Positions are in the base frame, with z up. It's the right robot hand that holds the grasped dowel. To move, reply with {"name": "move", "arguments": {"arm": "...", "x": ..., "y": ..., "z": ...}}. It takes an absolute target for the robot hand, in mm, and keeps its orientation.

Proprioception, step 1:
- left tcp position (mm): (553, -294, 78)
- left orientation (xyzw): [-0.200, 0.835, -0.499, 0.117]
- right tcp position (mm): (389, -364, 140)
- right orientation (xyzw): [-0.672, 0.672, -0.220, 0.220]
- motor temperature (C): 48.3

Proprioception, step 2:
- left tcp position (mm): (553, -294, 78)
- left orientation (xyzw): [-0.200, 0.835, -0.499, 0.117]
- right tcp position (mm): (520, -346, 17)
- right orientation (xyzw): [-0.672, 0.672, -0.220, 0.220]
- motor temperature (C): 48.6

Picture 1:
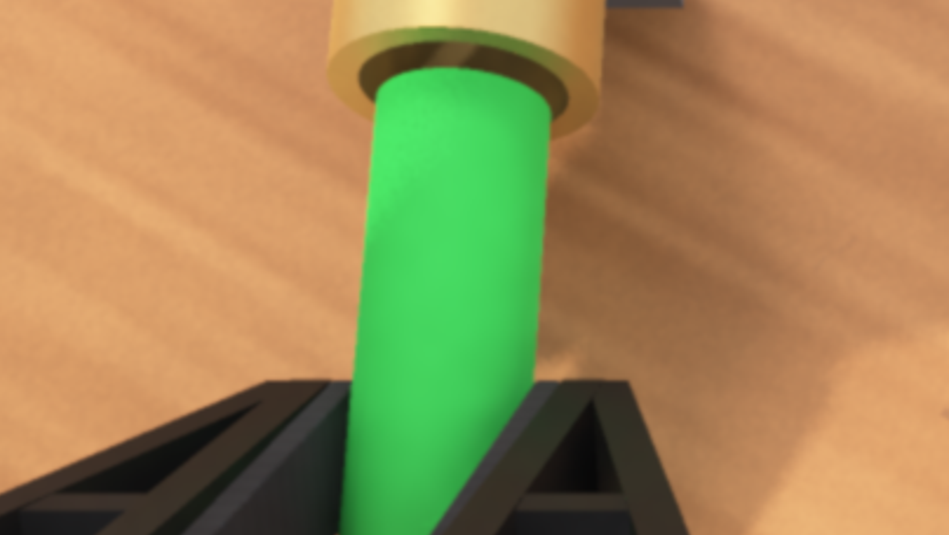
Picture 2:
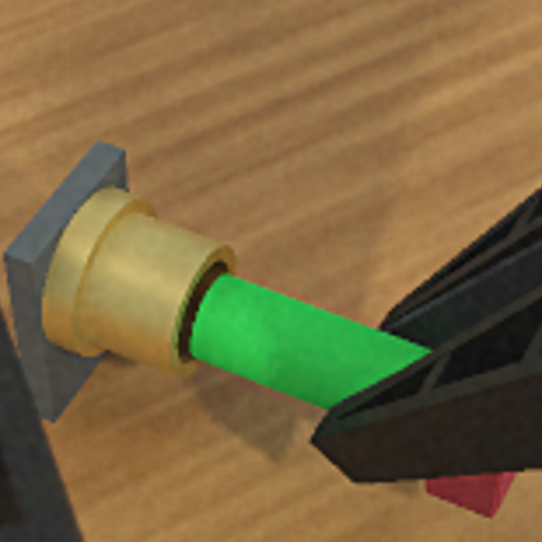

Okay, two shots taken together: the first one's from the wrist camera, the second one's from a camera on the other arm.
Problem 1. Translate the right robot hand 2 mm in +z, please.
{"name": "move", "arguments": {"arm": "right", "x": 520, "y": -346, "z": 19}}
